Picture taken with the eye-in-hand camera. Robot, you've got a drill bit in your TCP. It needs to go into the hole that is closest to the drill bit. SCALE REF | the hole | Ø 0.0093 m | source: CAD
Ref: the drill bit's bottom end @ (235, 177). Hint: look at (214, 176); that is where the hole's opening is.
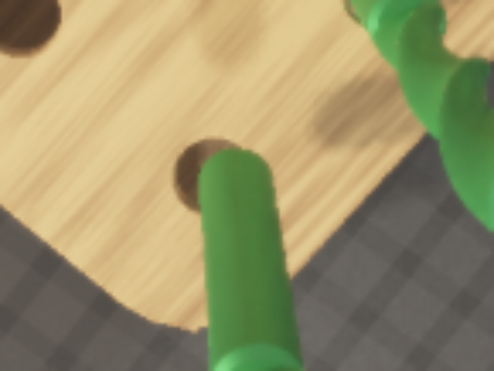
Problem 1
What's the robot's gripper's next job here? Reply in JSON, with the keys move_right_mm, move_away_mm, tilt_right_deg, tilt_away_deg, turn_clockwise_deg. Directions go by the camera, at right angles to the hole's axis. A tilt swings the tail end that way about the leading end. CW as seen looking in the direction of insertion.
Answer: {"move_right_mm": -2.3, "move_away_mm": 2.9, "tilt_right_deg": 1, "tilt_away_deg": -8, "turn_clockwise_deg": 0}
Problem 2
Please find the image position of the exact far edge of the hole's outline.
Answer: (220, 214)
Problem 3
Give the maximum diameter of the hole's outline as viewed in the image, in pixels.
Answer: 80 px
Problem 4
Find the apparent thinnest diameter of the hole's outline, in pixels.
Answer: 76 px
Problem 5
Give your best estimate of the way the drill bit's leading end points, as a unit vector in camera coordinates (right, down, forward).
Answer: [0.00, -0.28, 0.96]
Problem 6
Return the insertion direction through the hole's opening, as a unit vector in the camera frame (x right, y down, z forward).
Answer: [0.00, -0.14, 0.99]
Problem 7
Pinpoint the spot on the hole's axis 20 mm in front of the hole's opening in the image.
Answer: (222, 244)
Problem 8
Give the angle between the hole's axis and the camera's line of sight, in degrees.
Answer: 20.0°
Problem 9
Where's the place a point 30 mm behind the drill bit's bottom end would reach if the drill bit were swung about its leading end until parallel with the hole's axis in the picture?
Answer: (254, 294)
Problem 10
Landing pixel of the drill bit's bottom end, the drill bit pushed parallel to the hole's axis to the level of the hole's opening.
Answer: (231, 149)
